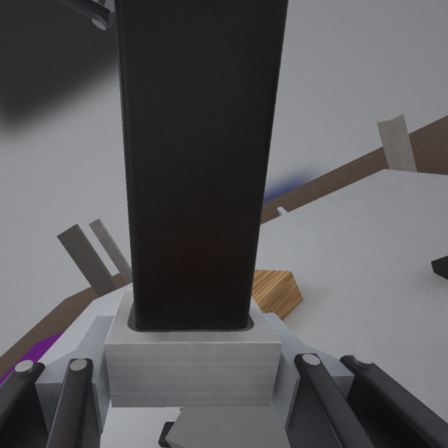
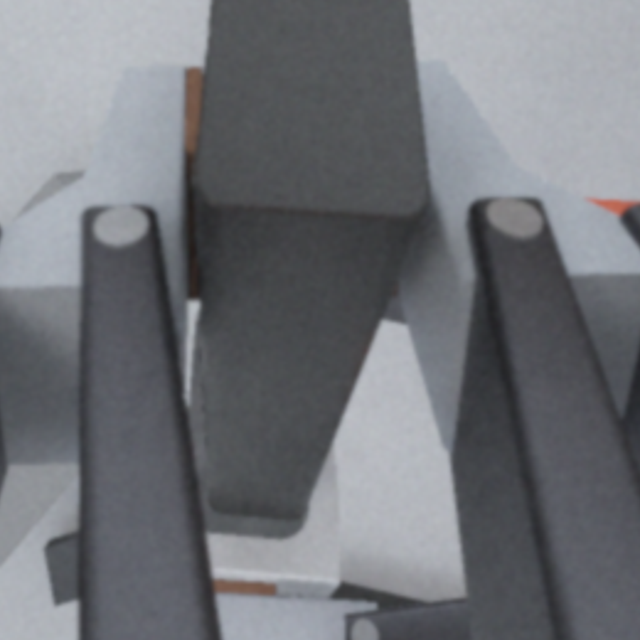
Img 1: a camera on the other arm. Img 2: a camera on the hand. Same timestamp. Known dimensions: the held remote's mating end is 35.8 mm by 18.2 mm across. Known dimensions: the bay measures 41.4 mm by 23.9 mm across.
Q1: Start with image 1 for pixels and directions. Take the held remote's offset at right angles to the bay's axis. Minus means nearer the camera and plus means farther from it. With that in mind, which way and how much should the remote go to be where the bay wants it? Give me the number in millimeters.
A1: +2 mm
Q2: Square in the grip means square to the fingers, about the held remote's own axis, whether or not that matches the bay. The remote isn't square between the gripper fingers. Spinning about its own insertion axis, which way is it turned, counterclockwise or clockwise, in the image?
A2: clockwise
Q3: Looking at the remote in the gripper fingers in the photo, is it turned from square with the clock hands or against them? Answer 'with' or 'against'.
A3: with
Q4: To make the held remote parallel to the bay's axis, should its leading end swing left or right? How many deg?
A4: 0°
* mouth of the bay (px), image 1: [188, 311]
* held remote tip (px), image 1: [189, 314]
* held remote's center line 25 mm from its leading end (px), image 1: [191, 244]
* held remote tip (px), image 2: [260, 405]
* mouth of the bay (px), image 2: [248, 405]
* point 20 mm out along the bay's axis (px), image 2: [251, 373]
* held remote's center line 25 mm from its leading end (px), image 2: [265, 365]
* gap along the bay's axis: 0 mm
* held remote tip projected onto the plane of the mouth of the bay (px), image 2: [260, 405]
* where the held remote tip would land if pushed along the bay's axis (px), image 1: [189, 315]
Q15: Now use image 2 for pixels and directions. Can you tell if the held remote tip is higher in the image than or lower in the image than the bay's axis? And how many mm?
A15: 0 mm
